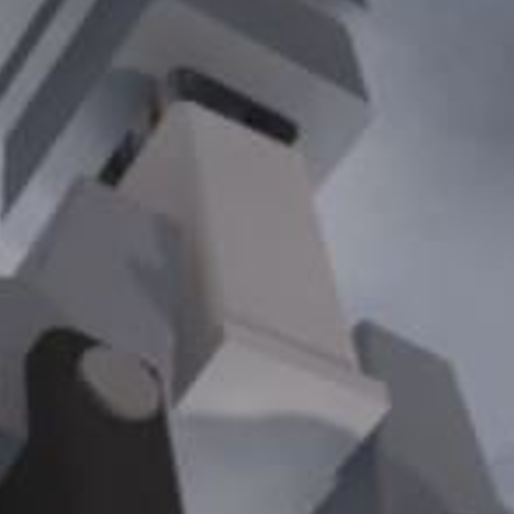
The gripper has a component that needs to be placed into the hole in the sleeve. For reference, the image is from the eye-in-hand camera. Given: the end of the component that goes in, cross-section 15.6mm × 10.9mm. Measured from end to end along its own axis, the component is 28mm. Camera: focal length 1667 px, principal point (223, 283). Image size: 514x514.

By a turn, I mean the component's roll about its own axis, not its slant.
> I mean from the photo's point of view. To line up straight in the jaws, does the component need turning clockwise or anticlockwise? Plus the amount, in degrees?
0 degrees

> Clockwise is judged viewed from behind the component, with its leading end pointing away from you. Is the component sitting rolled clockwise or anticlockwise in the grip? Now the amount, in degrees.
0 degrees
